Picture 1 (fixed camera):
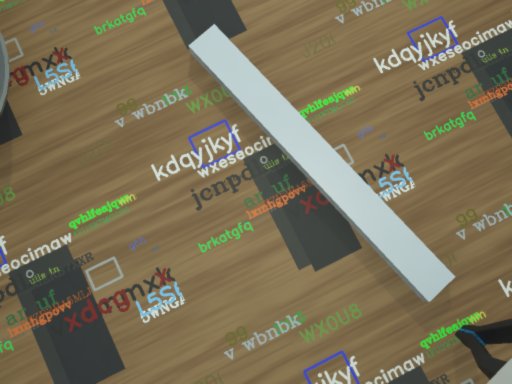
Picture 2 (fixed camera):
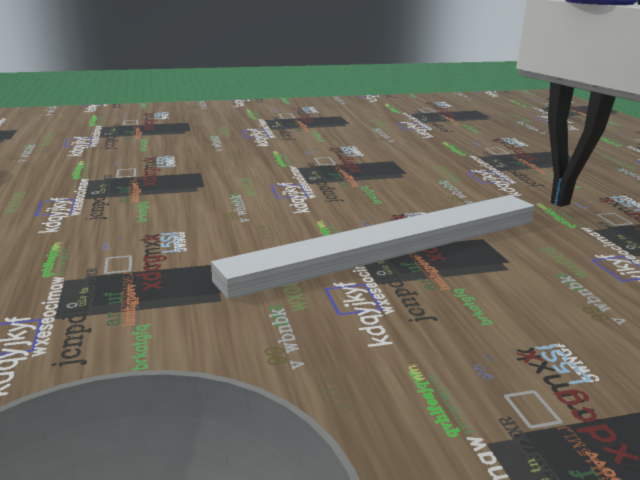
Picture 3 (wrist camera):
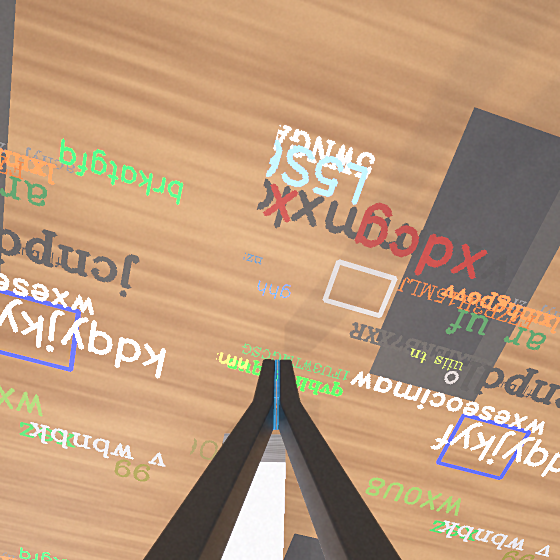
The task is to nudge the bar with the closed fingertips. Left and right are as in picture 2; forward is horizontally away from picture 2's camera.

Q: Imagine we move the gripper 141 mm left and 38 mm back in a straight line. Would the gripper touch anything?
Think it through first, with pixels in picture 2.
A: Path of the gripper's tip: [560, 203] to [405, 217]
Height above the table: 9 mm to 9 mm
After 33 mm, a finger hits the bar at [527, 202].
Answer: Yes.
